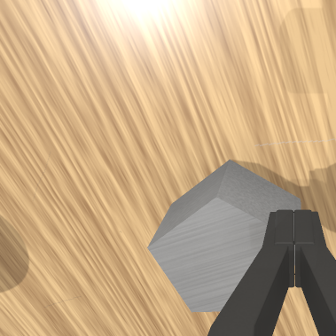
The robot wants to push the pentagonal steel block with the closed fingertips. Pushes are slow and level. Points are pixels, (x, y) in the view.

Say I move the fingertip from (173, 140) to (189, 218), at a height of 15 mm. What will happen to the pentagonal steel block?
It slides, and turns counterclockwise by about 20° (seen from above).
